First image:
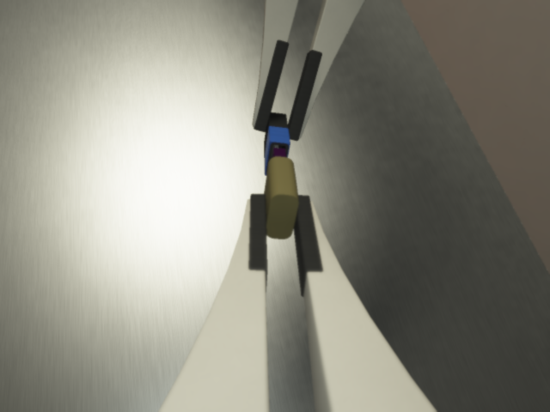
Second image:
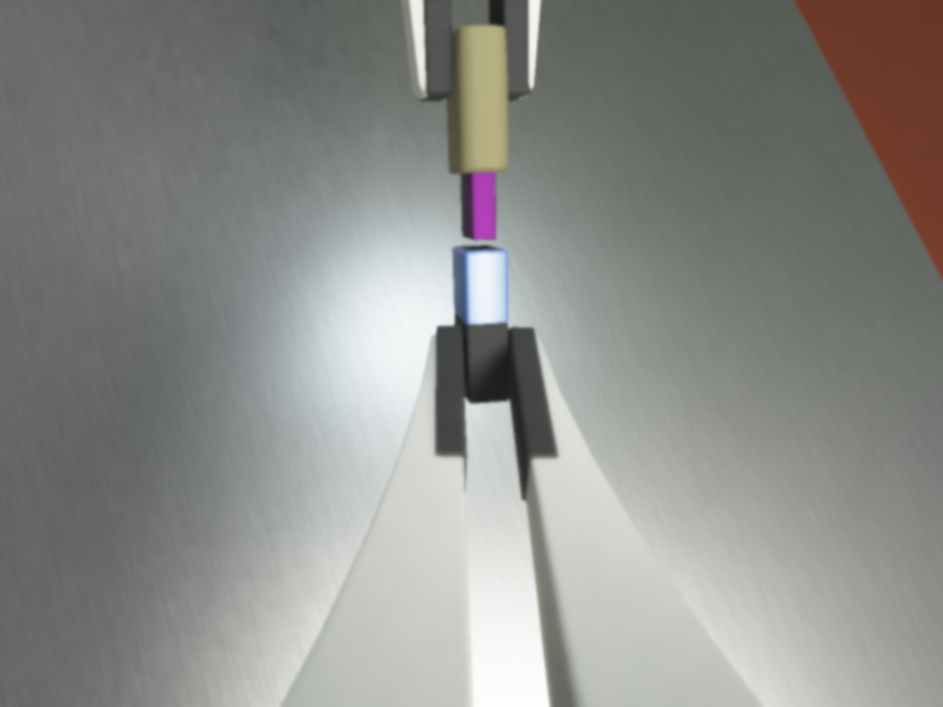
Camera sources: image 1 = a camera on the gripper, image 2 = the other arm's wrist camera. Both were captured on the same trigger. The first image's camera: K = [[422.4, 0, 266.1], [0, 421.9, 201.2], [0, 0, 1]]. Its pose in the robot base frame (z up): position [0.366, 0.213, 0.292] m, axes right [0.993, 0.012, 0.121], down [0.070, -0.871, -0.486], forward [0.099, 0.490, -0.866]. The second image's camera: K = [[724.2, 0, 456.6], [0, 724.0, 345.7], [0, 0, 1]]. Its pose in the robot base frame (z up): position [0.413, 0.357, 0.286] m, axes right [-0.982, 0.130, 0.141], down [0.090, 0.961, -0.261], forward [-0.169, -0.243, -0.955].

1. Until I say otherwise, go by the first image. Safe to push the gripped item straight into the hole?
Yes. It's lined up and straight, so slide it straight in.
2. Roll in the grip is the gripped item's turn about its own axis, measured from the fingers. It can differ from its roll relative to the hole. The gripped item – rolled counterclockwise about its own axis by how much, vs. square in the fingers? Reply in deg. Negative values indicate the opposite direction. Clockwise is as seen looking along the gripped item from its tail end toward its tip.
-4.6
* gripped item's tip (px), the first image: [277, 162]
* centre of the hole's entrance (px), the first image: [277, 159]
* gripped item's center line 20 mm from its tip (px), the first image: [279, 190]
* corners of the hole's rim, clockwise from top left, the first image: [273, 144], [286, 146], [281, 174], [268, 173]
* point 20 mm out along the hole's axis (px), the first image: [279, 187]
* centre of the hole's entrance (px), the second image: [478, 248]
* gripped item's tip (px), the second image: [478, 238]
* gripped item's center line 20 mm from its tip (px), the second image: [476, 127]
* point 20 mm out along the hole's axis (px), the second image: [476, 138]
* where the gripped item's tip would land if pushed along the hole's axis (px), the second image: [478, 248]
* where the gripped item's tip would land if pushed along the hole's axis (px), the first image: [277, 159]
